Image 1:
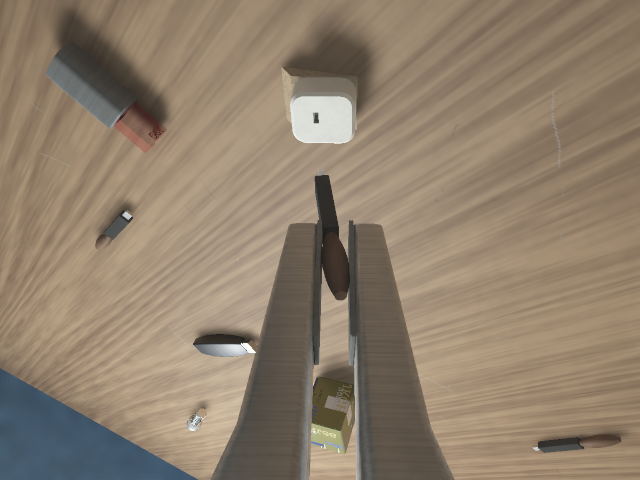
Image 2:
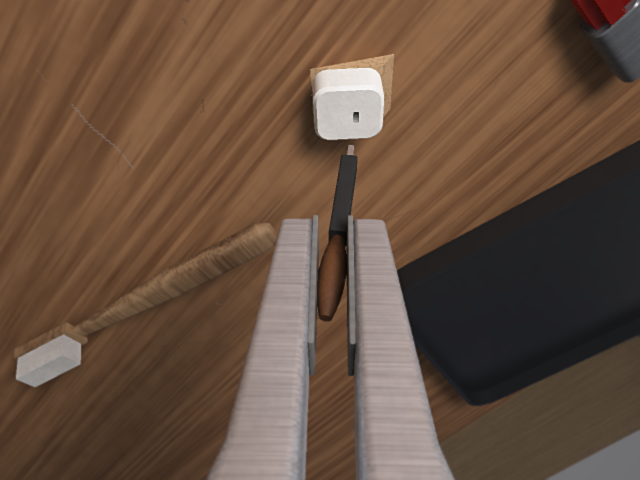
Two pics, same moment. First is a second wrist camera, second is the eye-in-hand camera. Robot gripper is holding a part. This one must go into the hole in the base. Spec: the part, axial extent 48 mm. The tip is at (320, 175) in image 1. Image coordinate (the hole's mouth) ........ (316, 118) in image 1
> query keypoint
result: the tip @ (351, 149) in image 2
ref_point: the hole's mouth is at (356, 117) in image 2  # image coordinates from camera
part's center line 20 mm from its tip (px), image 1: (327, 217)
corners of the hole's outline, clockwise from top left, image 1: (313, 112), (318, 112), (318, 123), (313, 123)
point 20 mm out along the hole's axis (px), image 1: (310, 158)
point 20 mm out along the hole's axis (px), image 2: (361, 163)
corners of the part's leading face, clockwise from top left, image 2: (348, 144), (354, 145), (353, 154), (348, 154)
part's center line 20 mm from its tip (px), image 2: (341, 211)
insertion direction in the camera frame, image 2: [-0.03, -0.75, 0.66]
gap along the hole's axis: 21 mm
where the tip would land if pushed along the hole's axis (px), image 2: (346, 101)
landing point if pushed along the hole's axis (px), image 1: (325, 133)

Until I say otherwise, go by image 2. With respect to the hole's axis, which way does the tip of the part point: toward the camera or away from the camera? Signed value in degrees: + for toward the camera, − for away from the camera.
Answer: +5

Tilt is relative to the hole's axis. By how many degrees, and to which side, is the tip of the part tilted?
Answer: 11° to the right

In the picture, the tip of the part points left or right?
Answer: right

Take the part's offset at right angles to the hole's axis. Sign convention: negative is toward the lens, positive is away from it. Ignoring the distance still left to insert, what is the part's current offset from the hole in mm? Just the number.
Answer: -6

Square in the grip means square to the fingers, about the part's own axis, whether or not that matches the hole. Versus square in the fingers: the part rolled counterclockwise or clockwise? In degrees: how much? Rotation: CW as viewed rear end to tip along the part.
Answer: 0 degrees

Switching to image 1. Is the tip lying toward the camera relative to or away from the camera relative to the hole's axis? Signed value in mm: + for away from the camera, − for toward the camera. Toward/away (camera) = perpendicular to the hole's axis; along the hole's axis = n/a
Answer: +5

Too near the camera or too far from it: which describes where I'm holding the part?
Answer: Too far from it.
